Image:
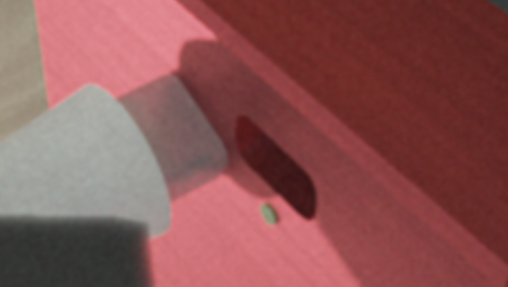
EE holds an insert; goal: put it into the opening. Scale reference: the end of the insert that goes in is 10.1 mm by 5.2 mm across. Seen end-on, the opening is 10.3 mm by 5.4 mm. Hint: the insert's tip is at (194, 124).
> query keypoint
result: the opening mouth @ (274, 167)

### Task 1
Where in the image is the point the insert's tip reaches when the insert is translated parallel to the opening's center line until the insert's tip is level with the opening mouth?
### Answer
(196, 123)

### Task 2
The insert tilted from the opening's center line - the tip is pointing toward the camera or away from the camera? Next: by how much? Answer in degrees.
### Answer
0°

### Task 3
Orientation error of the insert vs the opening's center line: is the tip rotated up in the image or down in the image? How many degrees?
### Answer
0°

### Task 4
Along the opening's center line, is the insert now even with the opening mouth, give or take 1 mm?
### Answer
Yes

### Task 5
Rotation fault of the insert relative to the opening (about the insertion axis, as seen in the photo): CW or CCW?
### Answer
CW

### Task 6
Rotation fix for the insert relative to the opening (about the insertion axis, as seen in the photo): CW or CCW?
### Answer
CCW

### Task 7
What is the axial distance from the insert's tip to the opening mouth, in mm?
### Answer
0.2 mm

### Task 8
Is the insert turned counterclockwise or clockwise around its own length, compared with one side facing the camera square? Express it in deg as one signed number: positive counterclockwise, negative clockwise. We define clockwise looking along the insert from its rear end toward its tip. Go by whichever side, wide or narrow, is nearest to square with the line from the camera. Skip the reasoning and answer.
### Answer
17

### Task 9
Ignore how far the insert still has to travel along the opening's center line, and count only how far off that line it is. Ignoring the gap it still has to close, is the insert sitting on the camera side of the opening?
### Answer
No

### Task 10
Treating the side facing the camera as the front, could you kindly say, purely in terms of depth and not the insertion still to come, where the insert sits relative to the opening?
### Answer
Behind it
